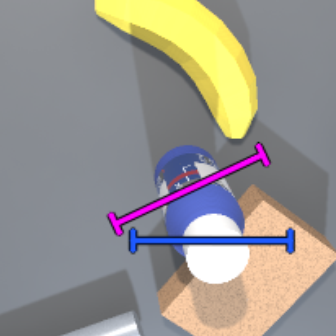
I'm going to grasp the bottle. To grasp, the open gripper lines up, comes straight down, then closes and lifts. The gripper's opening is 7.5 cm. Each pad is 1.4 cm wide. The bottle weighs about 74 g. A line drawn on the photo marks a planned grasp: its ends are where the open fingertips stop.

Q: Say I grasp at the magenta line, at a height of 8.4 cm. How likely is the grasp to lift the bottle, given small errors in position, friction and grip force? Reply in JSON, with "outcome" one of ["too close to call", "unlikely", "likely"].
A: {"outcome": "unlikely"}
